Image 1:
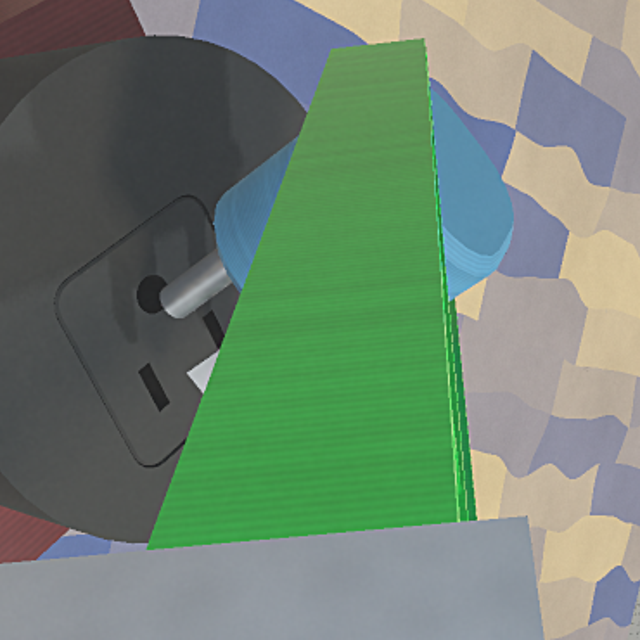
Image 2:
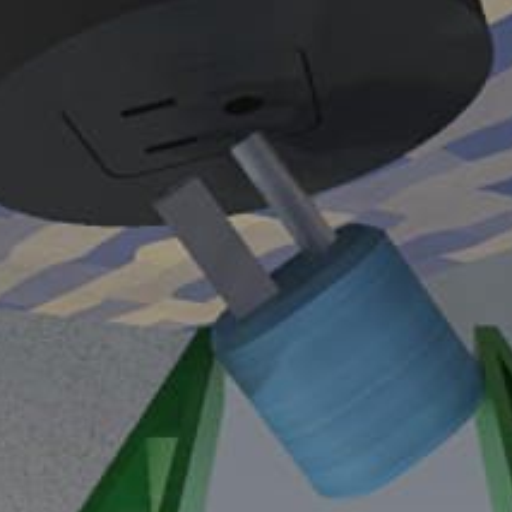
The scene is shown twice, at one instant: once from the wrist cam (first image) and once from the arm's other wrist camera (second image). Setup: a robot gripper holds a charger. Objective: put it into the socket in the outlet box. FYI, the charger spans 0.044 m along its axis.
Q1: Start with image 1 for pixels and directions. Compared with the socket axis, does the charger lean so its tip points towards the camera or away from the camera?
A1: towards
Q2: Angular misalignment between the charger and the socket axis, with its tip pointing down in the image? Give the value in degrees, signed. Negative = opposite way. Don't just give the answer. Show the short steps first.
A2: Tip at (199, 338)
30 mm back along its center line: (361, 223)
If it were straight, that would be at (360, 358)
The difference has a component of 136.7 px up in the image
At about 8.33 px/mm, that's 136.7 / 8.33 = 16.4 mm
Its rear end leans asin(16.4 / 30) = 33° that way, so its tip points down in the image
=> 33
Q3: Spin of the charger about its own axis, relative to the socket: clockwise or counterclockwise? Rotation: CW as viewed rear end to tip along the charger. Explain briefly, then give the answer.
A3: Across its tip, its midline runs from (160, 291) to (237, 385)
Matched to the socket, that would run from (158, 293) to (239, 383)
So it's rolled about 4° clockwise
=> clockwise
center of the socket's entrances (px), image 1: (171, 329)
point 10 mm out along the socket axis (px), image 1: (217, 335)
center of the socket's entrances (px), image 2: (199, 117)
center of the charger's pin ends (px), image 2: (205, 163)
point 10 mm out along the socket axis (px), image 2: (215, 189)
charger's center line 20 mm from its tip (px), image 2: (297, 290)
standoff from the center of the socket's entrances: 6.6 mm
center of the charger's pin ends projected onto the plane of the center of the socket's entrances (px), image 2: (194, 116)
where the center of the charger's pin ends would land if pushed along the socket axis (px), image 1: (169, 335)
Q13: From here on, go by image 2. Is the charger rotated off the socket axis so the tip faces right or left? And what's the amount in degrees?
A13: 24 degrees left
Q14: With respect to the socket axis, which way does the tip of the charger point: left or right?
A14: left
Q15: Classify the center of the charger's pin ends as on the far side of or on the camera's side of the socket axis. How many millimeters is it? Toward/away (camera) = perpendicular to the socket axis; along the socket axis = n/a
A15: 0.6 mm to the camera's side
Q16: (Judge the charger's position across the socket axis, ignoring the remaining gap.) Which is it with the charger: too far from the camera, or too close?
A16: Too close to the camera, 0.6 mm.
